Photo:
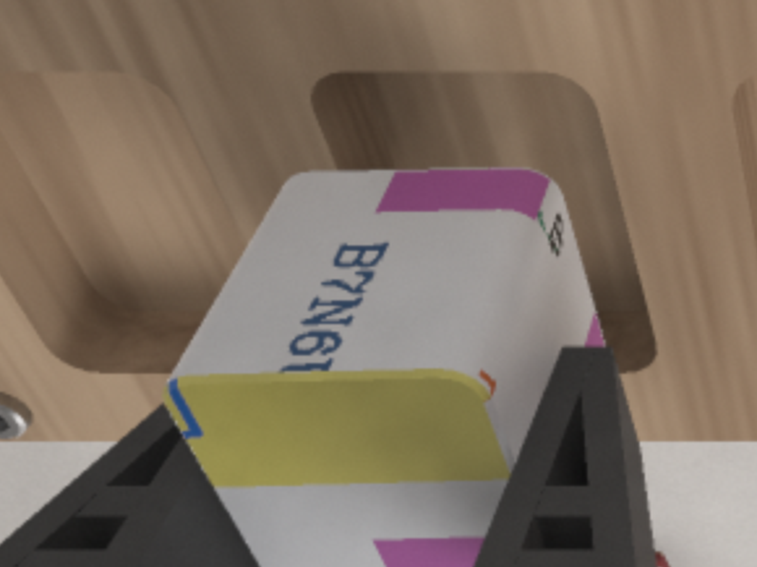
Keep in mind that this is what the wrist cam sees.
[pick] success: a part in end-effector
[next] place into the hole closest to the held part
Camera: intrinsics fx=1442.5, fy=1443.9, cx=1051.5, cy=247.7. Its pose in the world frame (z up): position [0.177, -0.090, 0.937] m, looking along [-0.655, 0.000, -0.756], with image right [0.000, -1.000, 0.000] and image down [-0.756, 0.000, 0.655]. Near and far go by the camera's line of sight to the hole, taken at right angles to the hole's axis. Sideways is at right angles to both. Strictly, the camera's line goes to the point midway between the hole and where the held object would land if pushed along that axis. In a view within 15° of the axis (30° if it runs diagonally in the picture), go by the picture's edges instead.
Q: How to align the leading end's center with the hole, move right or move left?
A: Left

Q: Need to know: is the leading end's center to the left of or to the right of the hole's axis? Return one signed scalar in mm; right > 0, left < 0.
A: 1.0

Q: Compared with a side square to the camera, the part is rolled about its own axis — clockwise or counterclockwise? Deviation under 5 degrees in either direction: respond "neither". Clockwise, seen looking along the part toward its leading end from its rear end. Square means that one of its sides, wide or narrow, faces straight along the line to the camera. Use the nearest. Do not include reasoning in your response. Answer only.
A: Counterclockwise

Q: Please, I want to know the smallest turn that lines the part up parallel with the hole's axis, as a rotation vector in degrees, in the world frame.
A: [-2, 0, 0]

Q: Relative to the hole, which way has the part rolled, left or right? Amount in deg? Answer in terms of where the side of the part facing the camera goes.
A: 0.0 degrees

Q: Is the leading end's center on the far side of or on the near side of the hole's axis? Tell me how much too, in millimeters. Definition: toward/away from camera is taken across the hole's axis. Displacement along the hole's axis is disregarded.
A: 1.8 mm to the far side

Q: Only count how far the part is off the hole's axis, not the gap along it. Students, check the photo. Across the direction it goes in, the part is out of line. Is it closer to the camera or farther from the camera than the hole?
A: Farther

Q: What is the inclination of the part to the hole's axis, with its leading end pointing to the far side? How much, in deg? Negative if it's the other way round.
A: 1.1

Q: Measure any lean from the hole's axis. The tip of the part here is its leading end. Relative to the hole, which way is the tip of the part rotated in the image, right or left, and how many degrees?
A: Left, 1.7 degrees

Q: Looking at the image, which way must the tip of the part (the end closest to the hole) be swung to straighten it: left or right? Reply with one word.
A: right

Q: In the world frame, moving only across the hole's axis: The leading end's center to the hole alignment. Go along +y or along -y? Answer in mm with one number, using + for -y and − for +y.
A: 0.0

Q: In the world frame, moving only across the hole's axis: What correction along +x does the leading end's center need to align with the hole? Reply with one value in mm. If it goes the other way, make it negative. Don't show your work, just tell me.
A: 2.1

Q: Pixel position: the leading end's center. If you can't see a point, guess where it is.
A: [471, 320]

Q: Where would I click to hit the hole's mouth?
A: [496, 235]

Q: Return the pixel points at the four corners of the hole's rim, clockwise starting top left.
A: [297, 71], [588, 71], [663, 373], [420, 373]

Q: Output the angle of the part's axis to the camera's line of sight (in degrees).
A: 46.8

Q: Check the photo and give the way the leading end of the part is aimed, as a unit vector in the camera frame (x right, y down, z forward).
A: [-0.04, -0.65, 0.76]

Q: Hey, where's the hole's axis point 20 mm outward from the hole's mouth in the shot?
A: [434, 373]

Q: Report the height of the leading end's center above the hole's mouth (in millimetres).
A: 10.6

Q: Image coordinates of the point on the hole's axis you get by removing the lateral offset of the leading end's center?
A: [465, 305]

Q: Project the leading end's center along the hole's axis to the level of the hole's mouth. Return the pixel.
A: [501, 250]
